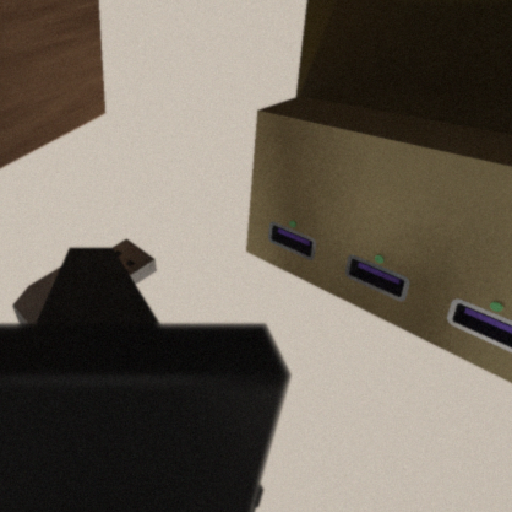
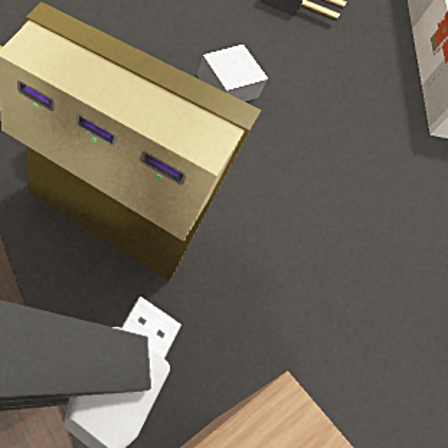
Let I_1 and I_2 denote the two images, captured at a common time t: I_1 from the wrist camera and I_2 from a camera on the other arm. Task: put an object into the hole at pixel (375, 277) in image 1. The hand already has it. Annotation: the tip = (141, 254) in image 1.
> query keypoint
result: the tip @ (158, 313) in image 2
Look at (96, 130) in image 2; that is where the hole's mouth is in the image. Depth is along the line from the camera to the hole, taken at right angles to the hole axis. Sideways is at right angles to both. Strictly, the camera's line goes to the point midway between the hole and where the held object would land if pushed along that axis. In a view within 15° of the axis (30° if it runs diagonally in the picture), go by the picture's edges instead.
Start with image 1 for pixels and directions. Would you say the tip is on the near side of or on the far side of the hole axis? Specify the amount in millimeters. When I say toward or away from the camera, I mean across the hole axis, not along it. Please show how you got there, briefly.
Image 1: tip at (141, 254), hole at (375, 277)
Image 2: tip at (158, 313), hole at (96, 130)
Let g be the gap along the axis, d the offset away from image 1's camera, and s the offset downward in image 1
s ≈ -32.7 mm
In image 1 it looks 39.1 mm out along the axis: 0.62 g + 0.77 d + 0.15 s = 39.1
In image 2 it looks 27.8 mm out along the axis: 0.86 g - 0.45 d - 0.23 s = 27.8
Solving: g = 37.6 mm, d = 26.9 mm
Answer: far side, 26.9 mm

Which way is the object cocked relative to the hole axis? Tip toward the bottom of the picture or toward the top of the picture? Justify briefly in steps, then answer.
Tip at (141, 254)
10 mm back along its center line: (112, 272)
If it were straight, that would be at (112, 267)
The difference has a component of 3.8 px toward the bottom of the picture
At about 3.86 px/mm, that's 3.8 / 3.86 = 1.0 mm
Its rear end leans asin(1.0 / 10) = 6° that way, so its tip points toward the top of the picture
Answer: up

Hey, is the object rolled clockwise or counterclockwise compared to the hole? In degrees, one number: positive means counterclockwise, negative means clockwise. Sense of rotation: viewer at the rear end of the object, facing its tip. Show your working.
Across its tip, its midline runs from (127, 243) to (156, 264)
Matched to the hole, that would run from (128, 245) to (156, 263)
So it's rolled about 4° clockwise
Answer: -4

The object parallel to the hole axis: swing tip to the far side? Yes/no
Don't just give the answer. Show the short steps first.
Tip at (141, 254)
10 mm back along its center line: (112, 272)
If it were straight, that would be at (112, 267)
The difference has a component of 2.7 px to the far side
At about 1.89 px/mm, that's 2.7 / 1.89 = 1.4 mm
Its rear end leans asin(1.4 / 10) = 8° that way, so its tip points to the near side
Answer: yes
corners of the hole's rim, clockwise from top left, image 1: (352, 257), (405, 280), (400, 298), (348, 274)
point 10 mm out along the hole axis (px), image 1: (352, 293)
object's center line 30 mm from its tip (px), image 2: (102, 415)
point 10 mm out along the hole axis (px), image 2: (78, 152)
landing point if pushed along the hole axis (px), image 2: (220, 205)
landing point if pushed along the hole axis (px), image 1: (236, 209)

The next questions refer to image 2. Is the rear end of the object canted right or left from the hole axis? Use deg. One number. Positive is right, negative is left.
0
